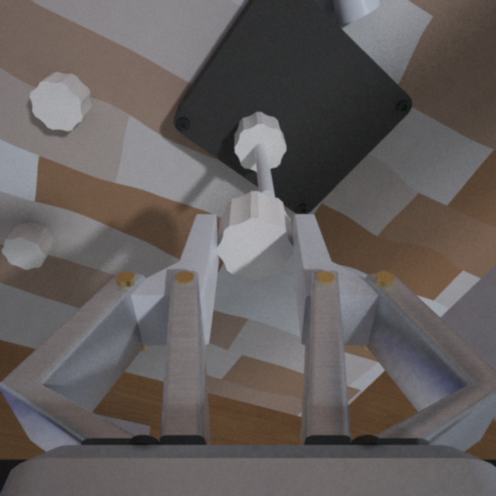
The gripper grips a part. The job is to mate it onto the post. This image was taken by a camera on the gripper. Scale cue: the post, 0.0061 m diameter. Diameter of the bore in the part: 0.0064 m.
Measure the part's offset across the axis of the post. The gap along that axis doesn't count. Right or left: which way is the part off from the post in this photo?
It's off to the left.
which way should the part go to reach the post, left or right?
right
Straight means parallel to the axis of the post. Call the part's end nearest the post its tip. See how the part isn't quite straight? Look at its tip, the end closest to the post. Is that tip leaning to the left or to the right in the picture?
Right
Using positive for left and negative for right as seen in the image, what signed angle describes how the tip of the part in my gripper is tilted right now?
-3°
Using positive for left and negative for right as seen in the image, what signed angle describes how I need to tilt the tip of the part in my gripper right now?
3°
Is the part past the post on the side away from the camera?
No
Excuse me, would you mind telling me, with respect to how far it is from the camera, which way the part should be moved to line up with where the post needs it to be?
Farther from the camera
